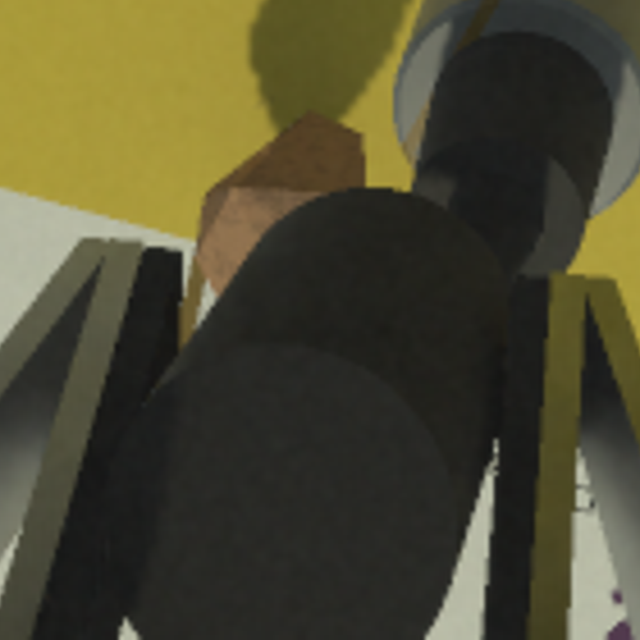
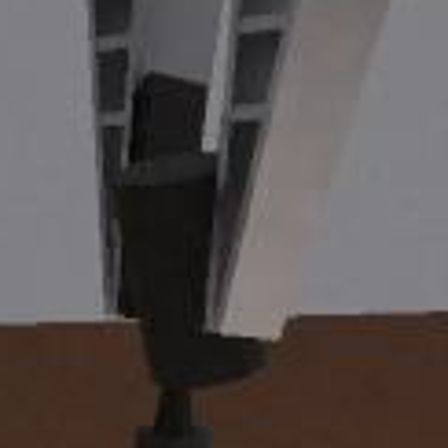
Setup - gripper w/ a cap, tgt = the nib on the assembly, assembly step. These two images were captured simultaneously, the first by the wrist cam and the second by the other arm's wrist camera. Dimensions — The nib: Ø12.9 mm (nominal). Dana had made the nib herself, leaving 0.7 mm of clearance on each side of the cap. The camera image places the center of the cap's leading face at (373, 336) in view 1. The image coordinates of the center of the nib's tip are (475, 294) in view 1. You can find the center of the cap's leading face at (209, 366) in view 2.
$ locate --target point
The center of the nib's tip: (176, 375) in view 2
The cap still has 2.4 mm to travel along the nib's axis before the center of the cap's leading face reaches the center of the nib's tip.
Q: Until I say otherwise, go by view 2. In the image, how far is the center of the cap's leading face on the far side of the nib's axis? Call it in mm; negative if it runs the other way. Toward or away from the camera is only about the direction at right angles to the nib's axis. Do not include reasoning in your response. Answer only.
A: -3.7
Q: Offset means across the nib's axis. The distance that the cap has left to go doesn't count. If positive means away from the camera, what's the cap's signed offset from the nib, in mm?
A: -3.7 mm
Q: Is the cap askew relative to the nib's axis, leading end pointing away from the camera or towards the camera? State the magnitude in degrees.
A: away, 8 degrees
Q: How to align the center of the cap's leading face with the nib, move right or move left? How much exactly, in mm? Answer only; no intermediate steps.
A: left, 5.0 mm
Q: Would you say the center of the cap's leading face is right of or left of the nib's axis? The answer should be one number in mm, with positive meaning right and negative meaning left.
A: 5.0
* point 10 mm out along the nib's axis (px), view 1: (450, 391)
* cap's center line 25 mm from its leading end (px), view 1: (295, 492)
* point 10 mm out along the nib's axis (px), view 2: (178, 309)
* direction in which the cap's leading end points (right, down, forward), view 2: [0.14, 0.90, 0.41]
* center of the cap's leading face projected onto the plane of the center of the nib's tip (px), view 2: (209, 382)
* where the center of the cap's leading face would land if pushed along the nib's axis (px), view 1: (380, 313)
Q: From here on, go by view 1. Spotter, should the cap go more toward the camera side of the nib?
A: Yes
